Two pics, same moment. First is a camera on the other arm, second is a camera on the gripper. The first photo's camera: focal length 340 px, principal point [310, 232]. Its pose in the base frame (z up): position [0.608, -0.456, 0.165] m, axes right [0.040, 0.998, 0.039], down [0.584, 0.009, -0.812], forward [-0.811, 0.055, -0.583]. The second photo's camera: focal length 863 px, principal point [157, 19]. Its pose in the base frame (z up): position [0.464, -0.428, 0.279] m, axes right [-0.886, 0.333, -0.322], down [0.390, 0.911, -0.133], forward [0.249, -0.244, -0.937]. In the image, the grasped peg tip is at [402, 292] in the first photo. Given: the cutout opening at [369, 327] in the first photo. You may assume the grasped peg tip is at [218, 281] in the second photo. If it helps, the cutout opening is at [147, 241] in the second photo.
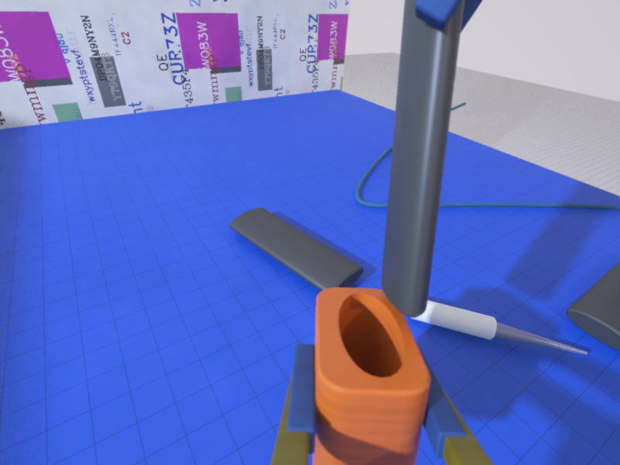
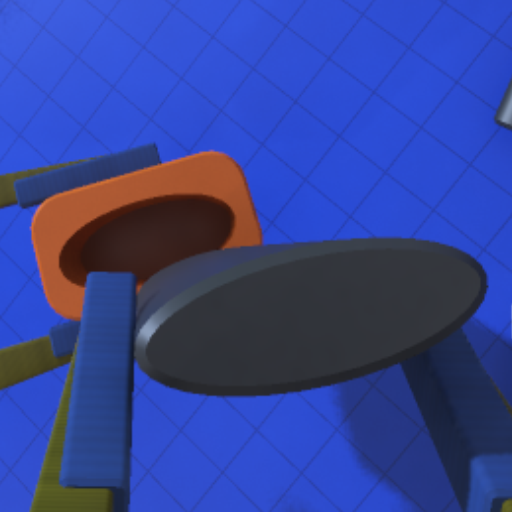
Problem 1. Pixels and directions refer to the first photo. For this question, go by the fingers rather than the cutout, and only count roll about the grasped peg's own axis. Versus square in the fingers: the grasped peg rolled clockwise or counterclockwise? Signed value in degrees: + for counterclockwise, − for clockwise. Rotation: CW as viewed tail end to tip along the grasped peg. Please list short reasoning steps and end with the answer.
Across its tip, its midline runs from [385, 291] to [418, 293]
Square in the fingers, that would run from [385, 290] to [419, 295]
So it's rolled about 14° counterclockwise
So: +14
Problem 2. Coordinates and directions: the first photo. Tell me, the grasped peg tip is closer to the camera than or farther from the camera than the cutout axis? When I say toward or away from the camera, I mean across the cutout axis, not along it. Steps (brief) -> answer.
Tip at [402, 292], cutout at [369, 327]
Gap along the axis ≈ 5.3 mm
Pushed straight in, it lands at [400, 305]
Its miss has a component of 26.4 px farther from the camera
Scale that way ≈ 1.58 px/mm
Offset = 26.4 / 1.58 = 16.7 mm
So: Farther
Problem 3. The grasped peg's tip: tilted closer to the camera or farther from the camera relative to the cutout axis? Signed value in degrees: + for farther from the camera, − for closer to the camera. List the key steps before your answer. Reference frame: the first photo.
If it were straight, the grasped peg would be seen about 62° from end-on
It's seen about 67° from end-on
Its tail end leans 67 - 62 = 5° farther from the camera, so its tip points closer to the camera
So: -5
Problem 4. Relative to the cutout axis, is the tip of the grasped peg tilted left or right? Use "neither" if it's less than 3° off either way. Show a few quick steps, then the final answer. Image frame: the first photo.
Tip at [402, 292]
50 mm back along its center line: [416, 147]
If it were straight, that would be at [420, 147]
The difference has a component of 3.6 px left
At about 3.35 px/mm, that's 3.6 / 3.35 = 1.1 mm
Its tail end leans asin(1.1 / 50) = 1° that way, so its tip points right
So: neither
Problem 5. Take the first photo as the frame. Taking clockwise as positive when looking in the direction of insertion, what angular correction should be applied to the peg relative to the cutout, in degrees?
-4°
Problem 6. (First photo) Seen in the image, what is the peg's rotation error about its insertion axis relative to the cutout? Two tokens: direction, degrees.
clockwise 4
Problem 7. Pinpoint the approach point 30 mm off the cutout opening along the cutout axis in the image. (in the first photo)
[377, 239]
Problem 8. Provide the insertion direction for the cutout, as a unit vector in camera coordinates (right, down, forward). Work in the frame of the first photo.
[-0.03, 0.94, 0.33]
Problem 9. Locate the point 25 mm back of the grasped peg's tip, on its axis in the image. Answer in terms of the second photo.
[229, 285]
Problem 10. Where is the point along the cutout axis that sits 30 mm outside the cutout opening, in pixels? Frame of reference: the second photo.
[137, 242]
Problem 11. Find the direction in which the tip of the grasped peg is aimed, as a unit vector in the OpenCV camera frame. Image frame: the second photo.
[-0.02, 0.26, 0.96]
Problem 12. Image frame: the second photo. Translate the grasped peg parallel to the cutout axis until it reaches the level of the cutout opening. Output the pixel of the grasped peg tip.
[218, 280]
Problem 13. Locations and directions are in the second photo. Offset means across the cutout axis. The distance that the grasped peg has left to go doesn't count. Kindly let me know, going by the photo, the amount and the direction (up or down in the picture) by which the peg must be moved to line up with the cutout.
Up, 9.0 mm
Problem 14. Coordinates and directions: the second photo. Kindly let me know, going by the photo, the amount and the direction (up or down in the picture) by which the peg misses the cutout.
Down, 9.0 mm
